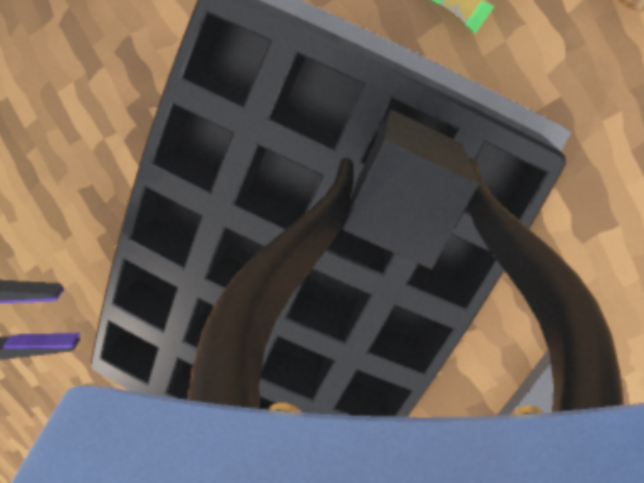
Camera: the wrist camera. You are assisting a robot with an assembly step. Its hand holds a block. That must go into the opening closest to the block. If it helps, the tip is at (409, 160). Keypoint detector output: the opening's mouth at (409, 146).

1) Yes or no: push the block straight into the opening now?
Yes. It's lined up and straight, so slide it straight in.
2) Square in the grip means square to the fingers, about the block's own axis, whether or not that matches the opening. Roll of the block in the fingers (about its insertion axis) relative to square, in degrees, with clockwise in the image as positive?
26°
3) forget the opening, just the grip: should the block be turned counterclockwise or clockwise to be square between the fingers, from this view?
counterclockwise
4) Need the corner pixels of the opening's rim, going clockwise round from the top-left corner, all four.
(391, 97), (459, 130), (426, 193), (360, 163)
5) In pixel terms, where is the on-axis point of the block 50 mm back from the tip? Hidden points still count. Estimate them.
(409, 206)
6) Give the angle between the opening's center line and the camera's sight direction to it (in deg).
14°
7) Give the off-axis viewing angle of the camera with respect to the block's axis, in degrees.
15°
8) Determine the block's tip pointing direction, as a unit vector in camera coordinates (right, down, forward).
[0.05, -0.23, 0.97]
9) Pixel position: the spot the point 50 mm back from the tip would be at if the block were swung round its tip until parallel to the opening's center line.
(409, 206)
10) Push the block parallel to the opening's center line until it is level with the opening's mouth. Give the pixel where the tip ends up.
(409, 147)
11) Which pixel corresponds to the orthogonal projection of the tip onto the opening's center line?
(409, 160)
